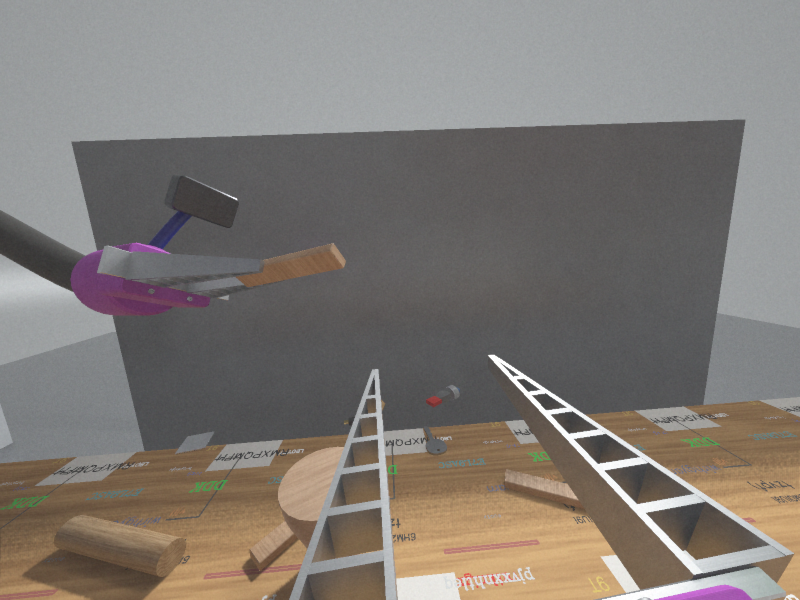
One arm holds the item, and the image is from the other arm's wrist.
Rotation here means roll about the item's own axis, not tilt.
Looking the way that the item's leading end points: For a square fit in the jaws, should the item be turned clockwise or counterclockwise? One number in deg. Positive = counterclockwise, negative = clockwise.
-25
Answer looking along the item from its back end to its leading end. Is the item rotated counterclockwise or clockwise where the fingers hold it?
counterclockwise
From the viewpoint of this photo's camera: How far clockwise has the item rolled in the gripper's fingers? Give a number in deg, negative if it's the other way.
25
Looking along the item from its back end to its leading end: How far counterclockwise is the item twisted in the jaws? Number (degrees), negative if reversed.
25
